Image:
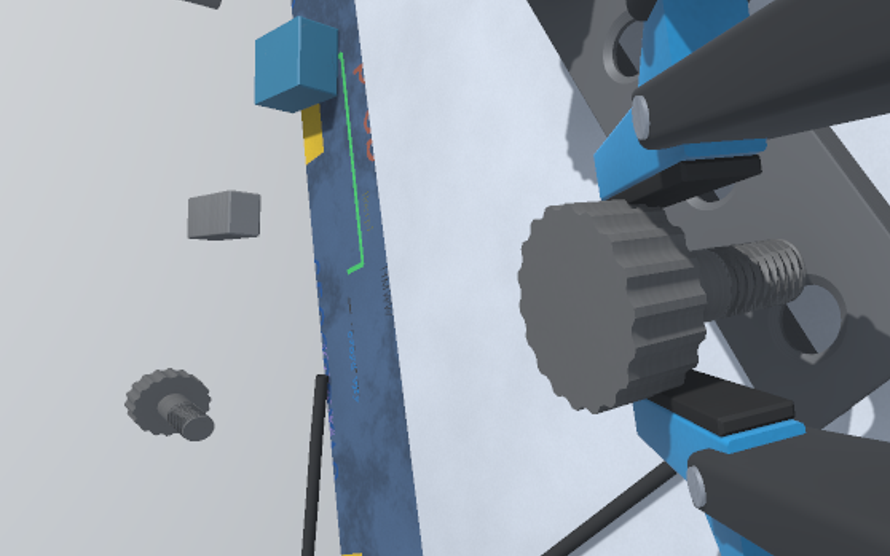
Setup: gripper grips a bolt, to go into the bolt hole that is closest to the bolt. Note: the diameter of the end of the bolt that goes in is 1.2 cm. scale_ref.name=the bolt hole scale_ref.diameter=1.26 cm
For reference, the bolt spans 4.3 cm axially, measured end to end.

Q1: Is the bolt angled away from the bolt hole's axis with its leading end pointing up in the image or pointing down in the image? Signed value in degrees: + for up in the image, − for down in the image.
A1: +11
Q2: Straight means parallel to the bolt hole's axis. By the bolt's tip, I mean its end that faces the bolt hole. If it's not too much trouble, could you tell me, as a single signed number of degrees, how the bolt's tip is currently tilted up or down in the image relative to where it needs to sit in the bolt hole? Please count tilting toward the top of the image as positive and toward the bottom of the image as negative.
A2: +11°
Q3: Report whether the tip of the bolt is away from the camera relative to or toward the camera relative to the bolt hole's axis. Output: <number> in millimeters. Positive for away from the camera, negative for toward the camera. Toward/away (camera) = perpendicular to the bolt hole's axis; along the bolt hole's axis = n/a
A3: +4
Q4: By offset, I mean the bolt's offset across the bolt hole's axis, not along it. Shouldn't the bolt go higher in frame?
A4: No
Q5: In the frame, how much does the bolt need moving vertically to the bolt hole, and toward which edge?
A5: 8 mm, toward the bottom edge
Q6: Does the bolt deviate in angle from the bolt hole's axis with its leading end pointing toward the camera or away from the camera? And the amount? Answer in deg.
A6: toward, 10°
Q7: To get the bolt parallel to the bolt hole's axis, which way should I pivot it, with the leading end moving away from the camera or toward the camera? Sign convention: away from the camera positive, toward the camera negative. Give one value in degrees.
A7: +10
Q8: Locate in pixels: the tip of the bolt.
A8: (782, 270)
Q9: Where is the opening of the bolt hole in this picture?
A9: (806, 319)
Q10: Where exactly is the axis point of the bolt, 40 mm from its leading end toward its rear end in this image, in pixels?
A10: (592, 306)
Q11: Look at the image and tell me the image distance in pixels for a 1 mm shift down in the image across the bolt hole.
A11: 5.6
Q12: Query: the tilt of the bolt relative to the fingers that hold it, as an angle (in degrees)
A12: 69°
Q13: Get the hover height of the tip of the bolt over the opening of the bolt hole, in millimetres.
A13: 3 mm
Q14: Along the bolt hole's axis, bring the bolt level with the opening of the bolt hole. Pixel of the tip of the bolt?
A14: (790, 271)
